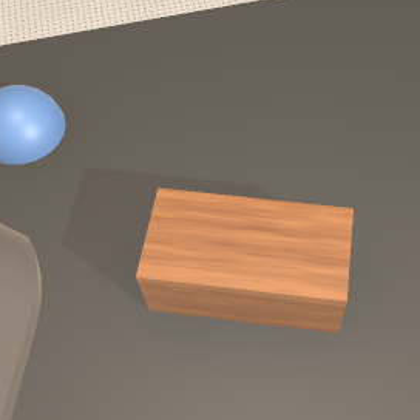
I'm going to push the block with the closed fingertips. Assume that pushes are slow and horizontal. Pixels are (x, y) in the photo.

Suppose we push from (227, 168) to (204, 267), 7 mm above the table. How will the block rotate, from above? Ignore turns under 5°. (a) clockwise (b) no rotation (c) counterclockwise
c
